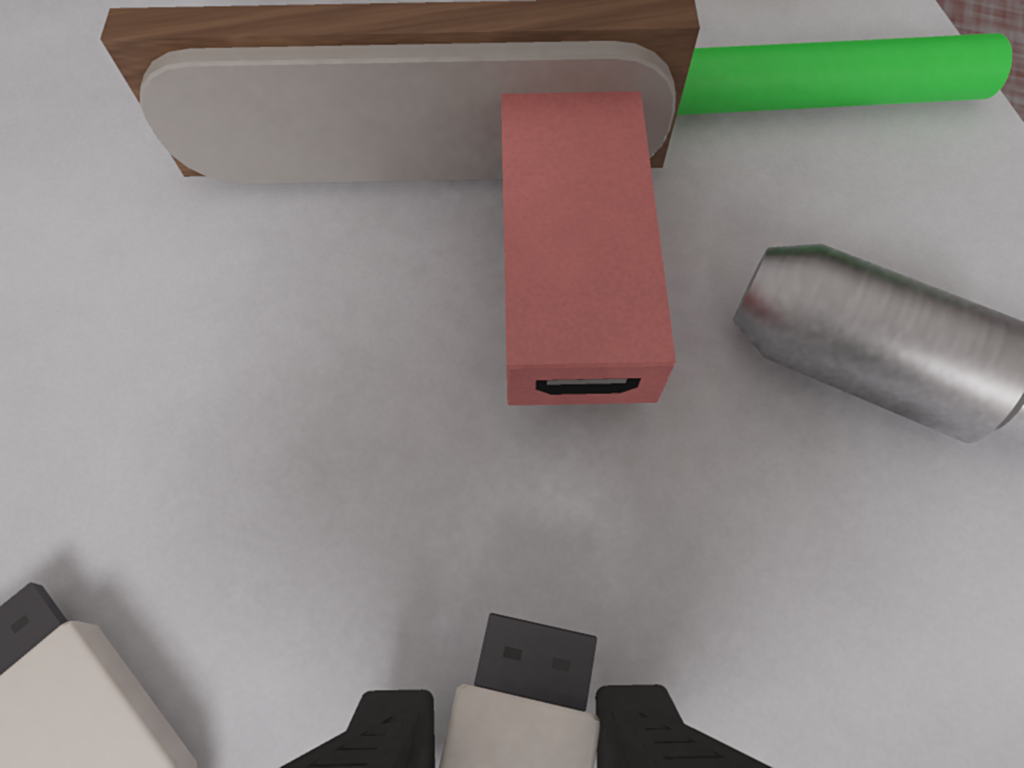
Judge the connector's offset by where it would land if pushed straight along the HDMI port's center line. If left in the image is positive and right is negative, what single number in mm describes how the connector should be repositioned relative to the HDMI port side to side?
-8 mm
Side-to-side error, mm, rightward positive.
-8 mm
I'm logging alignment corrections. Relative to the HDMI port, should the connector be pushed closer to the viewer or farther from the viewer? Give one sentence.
It should be pushed closer to the viewer.
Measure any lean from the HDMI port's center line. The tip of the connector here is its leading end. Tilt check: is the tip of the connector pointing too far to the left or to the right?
right
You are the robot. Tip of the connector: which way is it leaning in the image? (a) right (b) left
a
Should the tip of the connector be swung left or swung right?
It should be swung left.
